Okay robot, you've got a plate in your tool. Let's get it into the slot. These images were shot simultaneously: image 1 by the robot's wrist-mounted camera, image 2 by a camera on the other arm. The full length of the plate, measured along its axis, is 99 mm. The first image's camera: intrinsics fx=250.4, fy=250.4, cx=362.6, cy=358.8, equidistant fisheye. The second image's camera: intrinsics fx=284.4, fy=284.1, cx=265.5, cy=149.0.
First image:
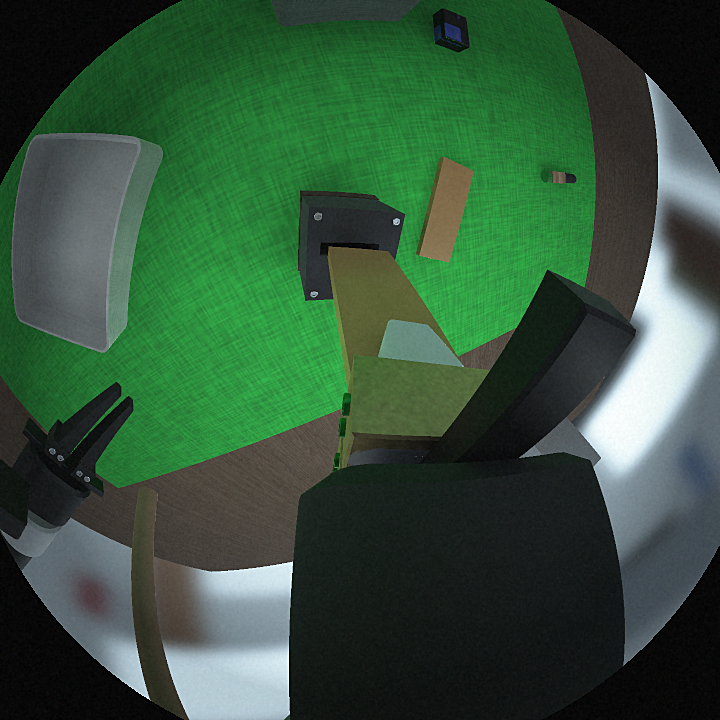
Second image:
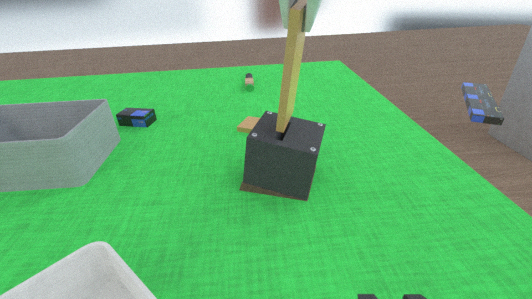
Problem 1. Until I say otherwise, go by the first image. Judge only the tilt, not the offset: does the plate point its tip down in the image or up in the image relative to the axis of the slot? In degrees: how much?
1° down
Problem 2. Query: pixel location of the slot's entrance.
[350, 248]
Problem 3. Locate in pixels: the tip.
[358, 253]
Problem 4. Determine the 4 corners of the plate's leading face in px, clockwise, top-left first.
[328, 246], [388, 251], [386, 261], [327, 257]
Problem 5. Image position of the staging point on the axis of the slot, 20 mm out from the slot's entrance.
[359, 260]
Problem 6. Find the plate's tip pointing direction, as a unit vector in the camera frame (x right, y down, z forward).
[-0.17, -0.70, 0.69]
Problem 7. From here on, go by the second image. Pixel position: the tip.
[284, 121]
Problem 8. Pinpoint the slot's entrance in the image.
[282, 130]
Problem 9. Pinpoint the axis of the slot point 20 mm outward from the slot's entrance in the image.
[285, 110]
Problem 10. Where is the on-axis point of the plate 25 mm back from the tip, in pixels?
[288, 97]
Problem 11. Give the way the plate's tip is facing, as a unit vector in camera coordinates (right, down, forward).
[-0.07, 0.76, 0.65]
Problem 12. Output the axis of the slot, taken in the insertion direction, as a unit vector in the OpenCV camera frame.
[-0.11, 0.83, 0.55]
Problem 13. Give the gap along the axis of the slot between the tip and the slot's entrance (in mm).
8.3
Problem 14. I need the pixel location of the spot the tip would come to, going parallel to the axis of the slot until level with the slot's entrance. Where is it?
[283, 128]
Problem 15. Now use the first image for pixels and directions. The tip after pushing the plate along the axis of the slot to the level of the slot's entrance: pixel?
[354, 249]
